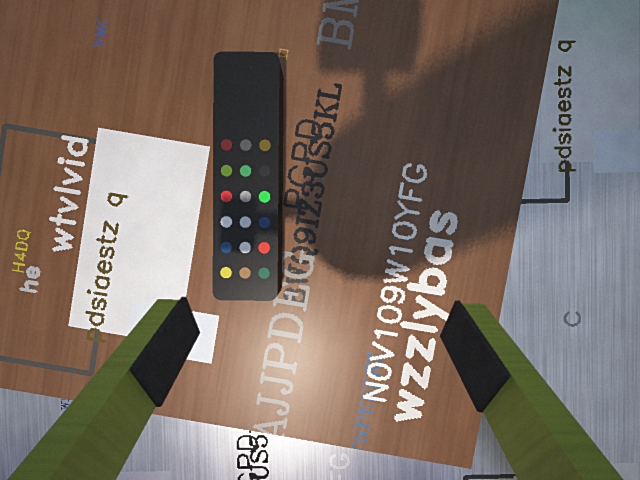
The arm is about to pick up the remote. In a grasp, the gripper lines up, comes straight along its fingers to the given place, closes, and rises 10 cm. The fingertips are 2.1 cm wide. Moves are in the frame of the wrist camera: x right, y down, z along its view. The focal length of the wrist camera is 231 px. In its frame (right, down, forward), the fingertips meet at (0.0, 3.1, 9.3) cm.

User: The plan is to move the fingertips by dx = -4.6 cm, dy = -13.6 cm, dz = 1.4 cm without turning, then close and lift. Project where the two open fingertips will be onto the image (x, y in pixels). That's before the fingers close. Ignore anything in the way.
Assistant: (112, 12) and (329, 14)

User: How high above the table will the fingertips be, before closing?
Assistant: 5.3 cm

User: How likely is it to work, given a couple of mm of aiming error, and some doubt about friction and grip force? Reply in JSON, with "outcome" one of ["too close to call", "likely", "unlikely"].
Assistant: {"outcome": "unlikely"}

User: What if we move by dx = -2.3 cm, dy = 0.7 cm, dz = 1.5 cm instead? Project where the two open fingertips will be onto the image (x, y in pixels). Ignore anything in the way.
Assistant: (162, 319) and (378, 322)

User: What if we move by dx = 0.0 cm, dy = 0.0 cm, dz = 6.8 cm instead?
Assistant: (247, 283) and (392, 285)
